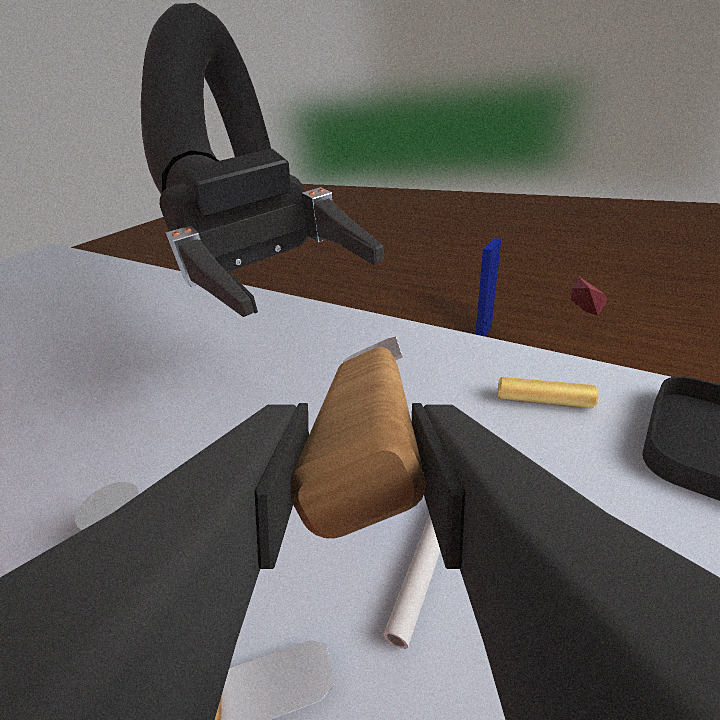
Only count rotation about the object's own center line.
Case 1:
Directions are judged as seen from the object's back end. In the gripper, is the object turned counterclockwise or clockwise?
Counterclockwise
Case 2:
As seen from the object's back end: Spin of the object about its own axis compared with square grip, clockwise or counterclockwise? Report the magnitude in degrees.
25 degrees counterclockwise
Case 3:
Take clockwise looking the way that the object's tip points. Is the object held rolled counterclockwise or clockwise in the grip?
Counterclockwise
